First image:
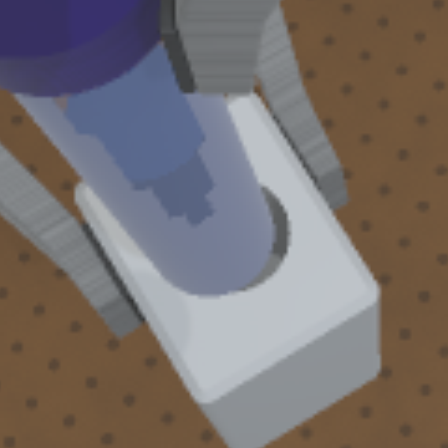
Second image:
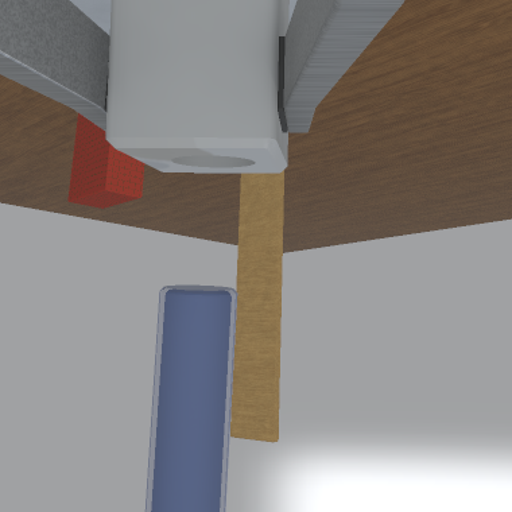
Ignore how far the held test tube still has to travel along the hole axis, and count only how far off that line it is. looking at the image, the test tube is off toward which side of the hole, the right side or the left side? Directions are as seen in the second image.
the left side
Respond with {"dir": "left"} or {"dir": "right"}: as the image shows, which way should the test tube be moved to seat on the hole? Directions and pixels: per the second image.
{"dir": "right"}
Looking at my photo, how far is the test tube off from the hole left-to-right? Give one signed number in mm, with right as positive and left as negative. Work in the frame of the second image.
-2.8 mm
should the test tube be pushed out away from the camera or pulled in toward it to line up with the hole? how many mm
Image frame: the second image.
pulled in toward the camera, 7.2 mm
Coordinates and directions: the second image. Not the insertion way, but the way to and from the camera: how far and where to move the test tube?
7.2 mm closer to the camera
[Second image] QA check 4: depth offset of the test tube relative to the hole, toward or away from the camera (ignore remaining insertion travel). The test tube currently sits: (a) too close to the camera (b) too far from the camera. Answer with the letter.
b
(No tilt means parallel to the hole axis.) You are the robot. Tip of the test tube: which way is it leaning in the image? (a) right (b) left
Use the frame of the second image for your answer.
a
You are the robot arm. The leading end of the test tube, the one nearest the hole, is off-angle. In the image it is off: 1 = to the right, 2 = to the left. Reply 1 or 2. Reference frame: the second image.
1
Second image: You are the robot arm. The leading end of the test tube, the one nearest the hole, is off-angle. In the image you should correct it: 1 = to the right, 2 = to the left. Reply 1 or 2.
2
